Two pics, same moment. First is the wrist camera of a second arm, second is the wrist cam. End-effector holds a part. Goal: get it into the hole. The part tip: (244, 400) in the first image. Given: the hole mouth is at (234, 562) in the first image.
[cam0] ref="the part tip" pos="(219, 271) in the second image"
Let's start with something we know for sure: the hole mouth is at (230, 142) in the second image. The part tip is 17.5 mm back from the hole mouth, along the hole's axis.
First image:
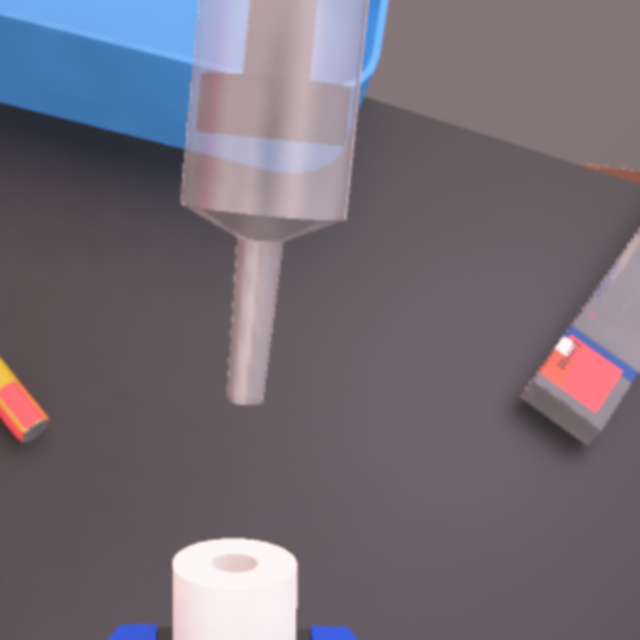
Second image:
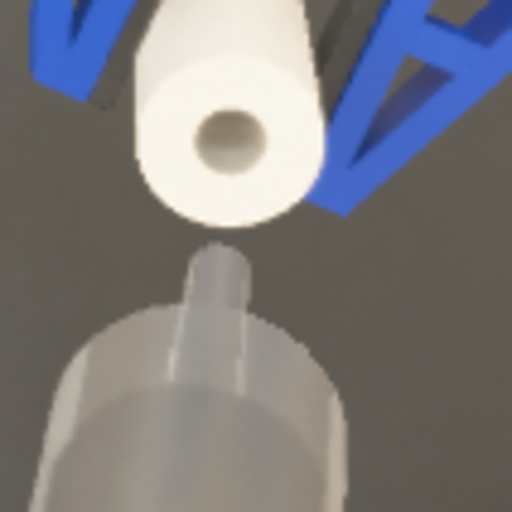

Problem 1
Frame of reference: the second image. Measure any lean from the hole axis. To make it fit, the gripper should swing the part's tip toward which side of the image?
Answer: Left

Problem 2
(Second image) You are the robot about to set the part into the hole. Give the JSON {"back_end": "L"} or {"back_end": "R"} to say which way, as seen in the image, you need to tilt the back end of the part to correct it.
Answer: {"back_end": "R"}

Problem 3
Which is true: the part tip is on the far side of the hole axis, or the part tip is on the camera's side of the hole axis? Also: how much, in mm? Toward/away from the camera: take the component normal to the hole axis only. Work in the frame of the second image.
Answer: far side, 1 mm
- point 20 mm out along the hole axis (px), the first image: (236, 381)
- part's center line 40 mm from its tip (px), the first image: (281, 23)
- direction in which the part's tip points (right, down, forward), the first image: [-0.09, 0.99, 0.09]
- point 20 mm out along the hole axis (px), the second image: (243, 275)
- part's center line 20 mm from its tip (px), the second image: (198, 431)
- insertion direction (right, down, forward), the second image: [0.03, -0.33, 0.95]
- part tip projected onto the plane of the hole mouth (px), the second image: (209, 154)
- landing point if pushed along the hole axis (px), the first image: (243, 557)

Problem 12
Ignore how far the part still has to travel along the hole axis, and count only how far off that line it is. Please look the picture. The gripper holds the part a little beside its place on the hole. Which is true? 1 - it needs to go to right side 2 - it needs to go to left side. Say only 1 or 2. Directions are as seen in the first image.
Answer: 2

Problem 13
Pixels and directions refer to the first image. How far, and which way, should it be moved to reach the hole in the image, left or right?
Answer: 1 mm left

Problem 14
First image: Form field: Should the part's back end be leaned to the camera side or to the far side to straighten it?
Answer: The back end should be leaned 3° to the camera side.

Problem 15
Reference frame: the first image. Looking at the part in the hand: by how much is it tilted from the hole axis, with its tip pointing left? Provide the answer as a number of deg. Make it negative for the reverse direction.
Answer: +5

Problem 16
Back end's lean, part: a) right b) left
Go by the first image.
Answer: a
